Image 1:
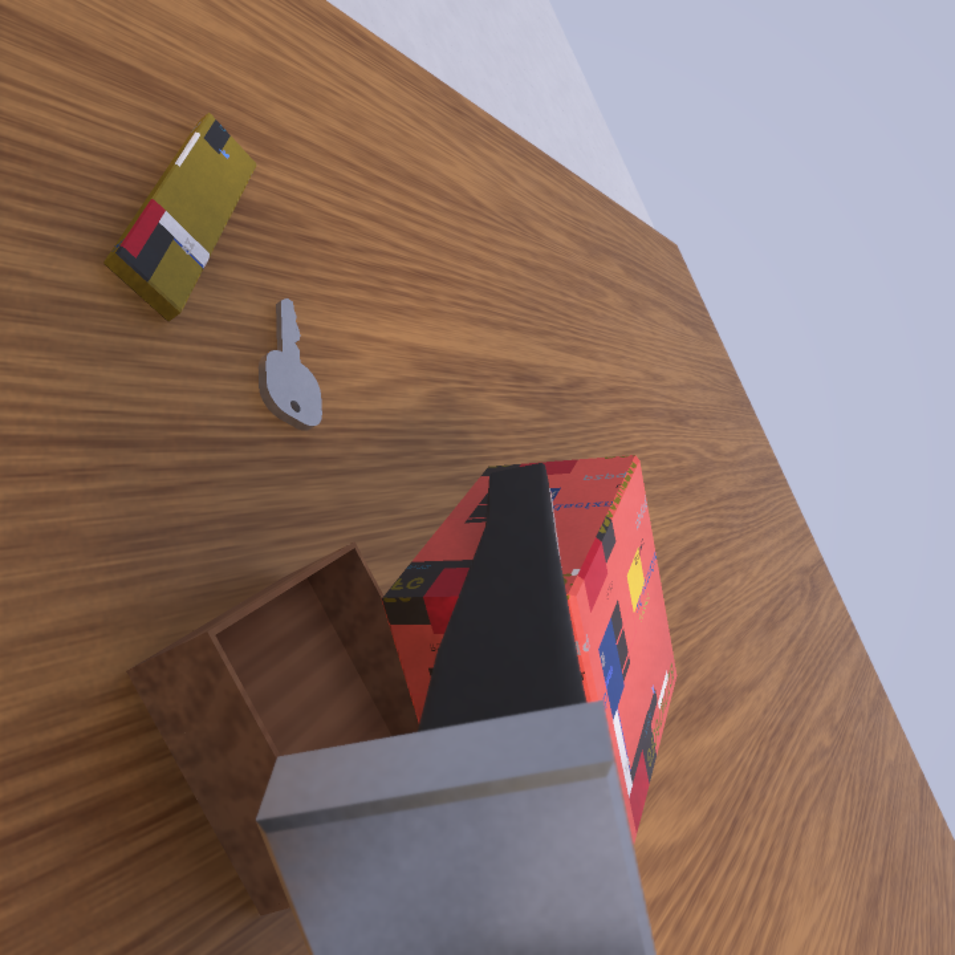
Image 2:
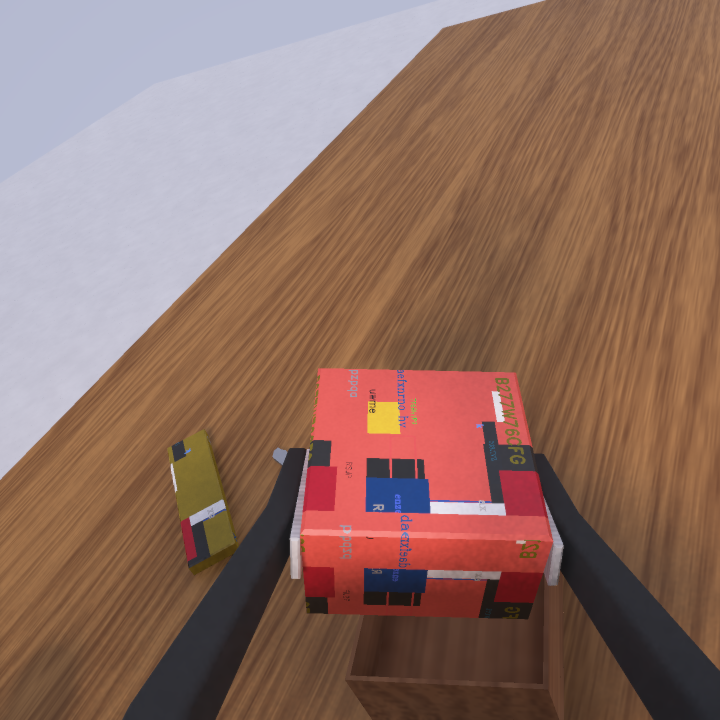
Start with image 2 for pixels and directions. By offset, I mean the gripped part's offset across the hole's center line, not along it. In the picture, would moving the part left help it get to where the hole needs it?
No
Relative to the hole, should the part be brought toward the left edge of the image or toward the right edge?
It should be brought toward the right edge.
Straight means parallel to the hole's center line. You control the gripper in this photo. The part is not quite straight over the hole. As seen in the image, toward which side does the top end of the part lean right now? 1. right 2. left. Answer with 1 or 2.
1
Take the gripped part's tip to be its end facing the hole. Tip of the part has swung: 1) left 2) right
1
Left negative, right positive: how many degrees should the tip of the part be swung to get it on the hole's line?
18°
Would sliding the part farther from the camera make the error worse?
No
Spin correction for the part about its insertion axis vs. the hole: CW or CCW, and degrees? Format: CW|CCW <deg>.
CW 11
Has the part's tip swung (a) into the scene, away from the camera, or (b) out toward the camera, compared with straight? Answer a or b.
a
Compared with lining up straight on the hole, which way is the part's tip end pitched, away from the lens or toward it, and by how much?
Away from the lens, 10°
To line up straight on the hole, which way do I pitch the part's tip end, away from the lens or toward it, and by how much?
Toward the lens, 10°
